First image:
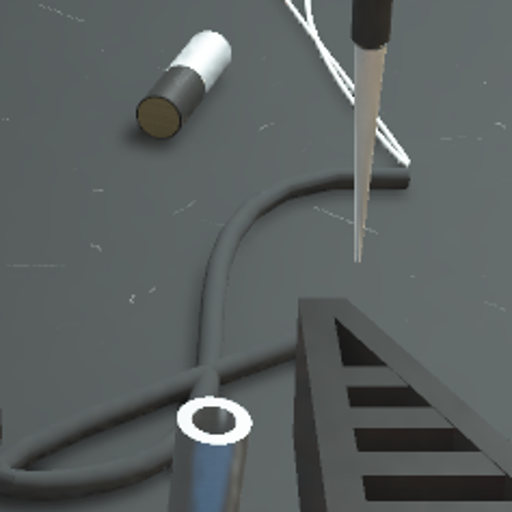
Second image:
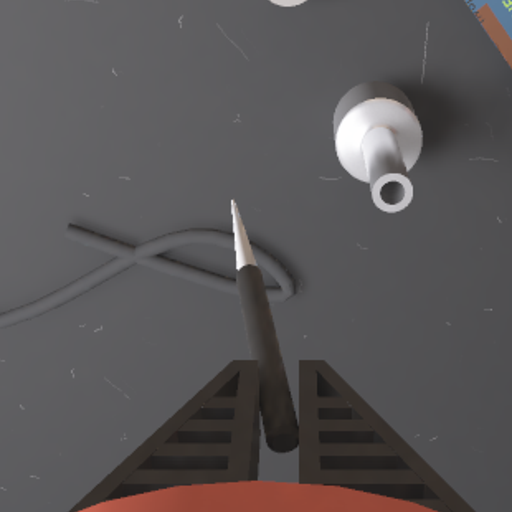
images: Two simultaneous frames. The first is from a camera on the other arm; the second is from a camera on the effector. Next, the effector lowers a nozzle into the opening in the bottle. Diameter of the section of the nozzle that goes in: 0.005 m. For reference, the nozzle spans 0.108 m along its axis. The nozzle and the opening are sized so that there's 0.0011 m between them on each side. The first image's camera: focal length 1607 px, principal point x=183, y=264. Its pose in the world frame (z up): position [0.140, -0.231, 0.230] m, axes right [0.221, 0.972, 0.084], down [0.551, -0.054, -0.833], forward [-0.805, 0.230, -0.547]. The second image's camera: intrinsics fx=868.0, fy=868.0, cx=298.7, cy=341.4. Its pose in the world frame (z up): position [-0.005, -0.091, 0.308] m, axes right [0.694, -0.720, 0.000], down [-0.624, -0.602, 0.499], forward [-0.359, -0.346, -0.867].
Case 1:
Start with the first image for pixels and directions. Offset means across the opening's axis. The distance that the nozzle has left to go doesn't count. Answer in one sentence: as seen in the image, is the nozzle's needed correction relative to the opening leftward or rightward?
Its needed correction is leftward.

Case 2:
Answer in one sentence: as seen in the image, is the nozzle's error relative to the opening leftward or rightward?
Its error is rightward.
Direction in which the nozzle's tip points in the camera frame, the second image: [-0.15, -0.52, 0.84]
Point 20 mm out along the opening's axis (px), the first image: x=226, y=316
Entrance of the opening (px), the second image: x=392, y=192
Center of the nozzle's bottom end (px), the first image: x=357, y=261
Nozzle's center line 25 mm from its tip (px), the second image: x=241, y=239

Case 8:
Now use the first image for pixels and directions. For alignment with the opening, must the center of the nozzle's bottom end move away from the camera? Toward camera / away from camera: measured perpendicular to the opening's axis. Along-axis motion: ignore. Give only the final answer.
No
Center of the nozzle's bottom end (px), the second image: x=233, y=201
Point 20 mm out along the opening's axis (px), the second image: x=399, y=219
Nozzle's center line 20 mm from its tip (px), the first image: x=363, y=168

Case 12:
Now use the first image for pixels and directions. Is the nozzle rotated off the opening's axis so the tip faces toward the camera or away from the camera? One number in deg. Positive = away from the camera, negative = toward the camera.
7
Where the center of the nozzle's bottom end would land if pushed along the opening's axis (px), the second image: x=234, y=191
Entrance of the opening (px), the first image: x=214, y=420
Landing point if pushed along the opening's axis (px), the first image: x=351, y=297
